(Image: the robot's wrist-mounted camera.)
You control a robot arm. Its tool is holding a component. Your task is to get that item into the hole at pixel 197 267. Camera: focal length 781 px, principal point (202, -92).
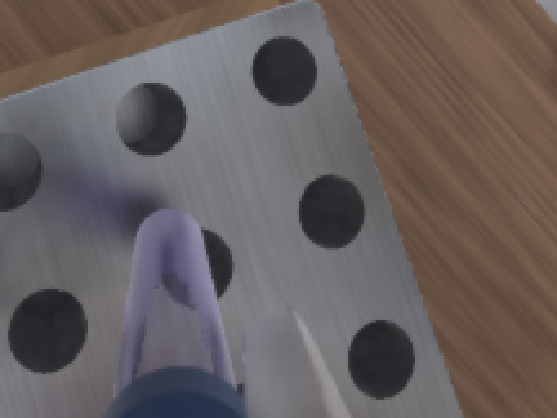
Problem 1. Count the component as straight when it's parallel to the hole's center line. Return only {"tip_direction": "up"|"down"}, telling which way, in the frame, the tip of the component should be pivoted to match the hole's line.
{"tip_direction": "down"}
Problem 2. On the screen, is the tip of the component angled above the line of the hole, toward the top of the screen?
Yes
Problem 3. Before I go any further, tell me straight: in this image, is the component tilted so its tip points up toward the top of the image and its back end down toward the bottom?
Yes
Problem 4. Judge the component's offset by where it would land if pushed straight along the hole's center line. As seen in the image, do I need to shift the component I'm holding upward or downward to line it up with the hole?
downward
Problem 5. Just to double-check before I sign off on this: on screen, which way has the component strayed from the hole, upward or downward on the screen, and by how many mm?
Upward, 9.3 mm
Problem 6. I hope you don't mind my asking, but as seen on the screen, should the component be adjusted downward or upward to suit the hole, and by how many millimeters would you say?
Downward, 9.3 mm
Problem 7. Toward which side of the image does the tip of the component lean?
Right
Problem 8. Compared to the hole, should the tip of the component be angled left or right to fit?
Left.
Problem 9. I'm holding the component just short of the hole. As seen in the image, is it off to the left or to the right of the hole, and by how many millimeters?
To the left, 10.1 mm
